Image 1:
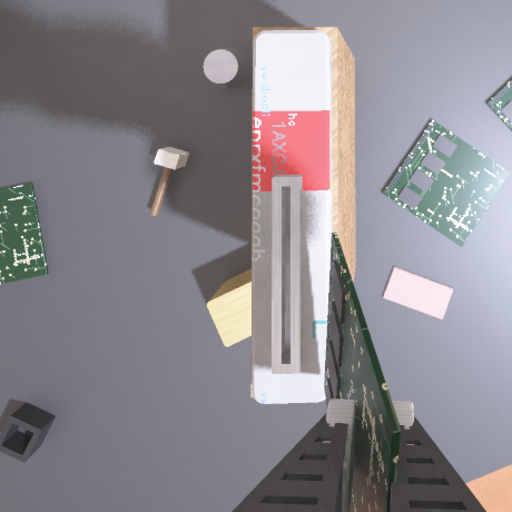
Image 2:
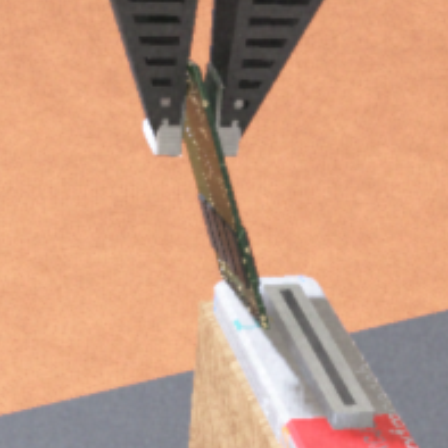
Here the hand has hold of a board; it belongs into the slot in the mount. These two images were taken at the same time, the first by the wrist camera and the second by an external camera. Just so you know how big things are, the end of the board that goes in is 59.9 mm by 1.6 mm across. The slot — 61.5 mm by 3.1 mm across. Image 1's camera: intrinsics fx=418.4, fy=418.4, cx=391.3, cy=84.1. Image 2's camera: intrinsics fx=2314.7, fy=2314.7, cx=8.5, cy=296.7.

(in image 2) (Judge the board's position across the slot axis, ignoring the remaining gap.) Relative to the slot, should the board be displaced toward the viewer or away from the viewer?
Toward the viewer
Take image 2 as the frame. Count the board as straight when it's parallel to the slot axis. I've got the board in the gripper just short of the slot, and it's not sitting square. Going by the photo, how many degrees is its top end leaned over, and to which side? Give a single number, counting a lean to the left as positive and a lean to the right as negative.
19°
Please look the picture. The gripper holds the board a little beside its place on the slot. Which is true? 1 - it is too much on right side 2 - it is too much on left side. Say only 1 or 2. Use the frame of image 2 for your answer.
2
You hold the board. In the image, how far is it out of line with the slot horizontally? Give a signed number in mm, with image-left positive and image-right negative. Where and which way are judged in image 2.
+18.4 mm
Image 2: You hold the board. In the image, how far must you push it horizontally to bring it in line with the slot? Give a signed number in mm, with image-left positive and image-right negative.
-18.4 mm
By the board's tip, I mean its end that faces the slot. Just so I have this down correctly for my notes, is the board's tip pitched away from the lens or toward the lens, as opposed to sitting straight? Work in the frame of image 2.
Toward
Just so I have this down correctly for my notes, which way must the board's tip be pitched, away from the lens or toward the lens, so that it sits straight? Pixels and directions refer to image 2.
Away
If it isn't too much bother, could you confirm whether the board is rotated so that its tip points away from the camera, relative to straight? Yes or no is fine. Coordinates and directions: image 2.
No
